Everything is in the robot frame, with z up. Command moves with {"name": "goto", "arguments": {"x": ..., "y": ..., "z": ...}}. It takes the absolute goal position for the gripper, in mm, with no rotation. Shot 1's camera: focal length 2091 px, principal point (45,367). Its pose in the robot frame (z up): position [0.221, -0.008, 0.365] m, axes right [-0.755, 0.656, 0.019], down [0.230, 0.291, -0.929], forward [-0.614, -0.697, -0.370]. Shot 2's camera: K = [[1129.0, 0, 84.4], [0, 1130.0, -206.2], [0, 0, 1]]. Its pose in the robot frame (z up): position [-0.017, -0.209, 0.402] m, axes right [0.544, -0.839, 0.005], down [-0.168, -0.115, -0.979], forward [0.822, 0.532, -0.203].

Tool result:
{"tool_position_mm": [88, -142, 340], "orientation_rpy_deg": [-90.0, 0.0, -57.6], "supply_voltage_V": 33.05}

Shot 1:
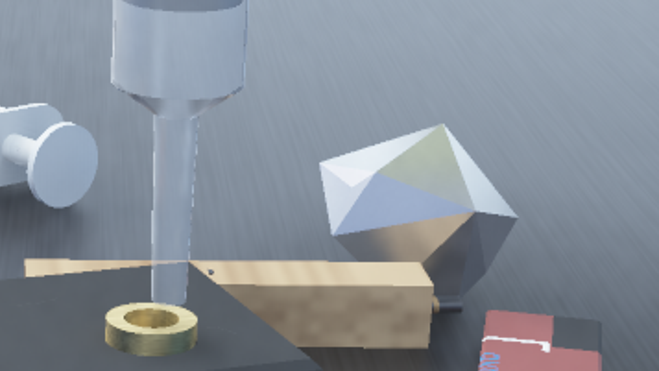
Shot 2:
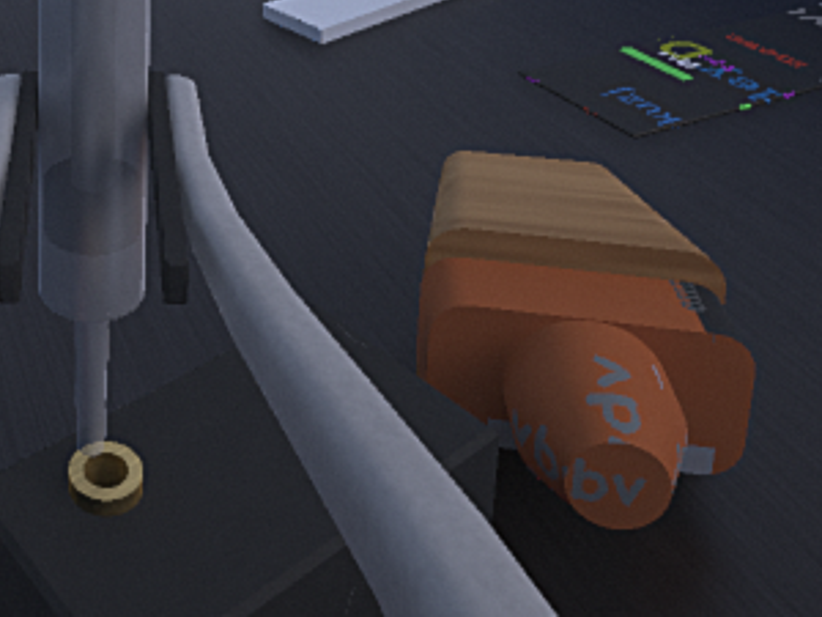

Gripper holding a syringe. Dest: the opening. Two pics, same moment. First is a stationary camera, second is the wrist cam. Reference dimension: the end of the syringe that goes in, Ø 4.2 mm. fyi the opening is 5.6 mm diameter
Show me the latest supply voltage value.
33.05 V
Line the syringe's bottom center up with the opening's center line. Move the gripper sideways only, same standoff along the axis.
{"name": "goto", "arguments": {"x": 88, "y": -144, "z": 340}}
